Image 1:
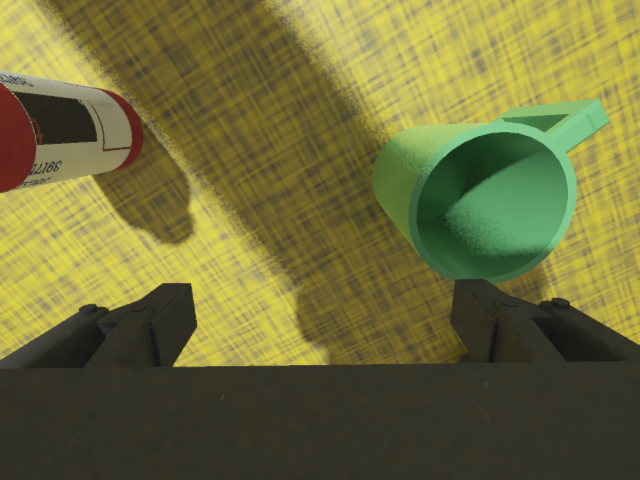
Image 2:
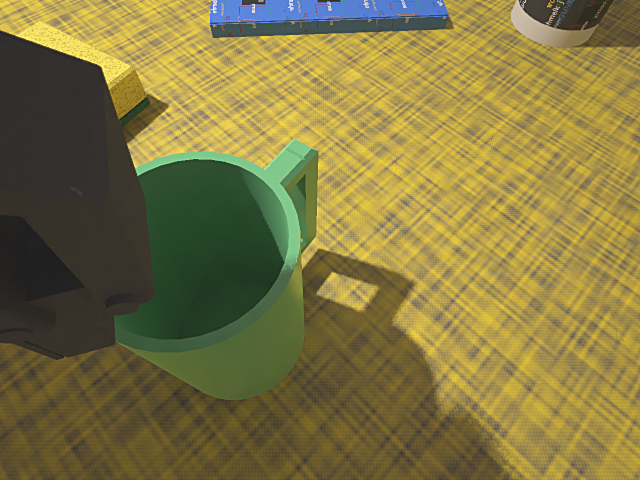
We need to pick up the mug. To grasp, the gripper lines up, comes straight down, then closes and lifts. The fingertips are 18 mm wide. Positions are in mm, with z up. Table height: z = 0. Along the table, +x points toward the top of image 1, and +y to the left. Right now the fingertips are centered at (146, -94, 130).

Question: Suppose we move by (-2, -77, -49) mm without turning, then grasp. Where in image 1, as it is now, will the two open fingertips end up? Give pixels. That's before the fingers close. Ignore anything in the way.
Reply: (379, 261) and (566, 259)

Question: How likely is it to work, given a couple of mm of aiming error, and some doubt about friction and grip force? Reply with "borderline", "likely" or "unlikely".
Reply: unlikely

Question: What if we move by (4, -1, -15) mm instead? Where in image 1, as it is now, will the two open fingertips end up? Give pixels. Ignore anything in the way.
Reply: (210, 277) and (443, 274)

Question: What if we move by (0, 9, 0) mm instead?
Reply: (170, 304) and (427, 301)
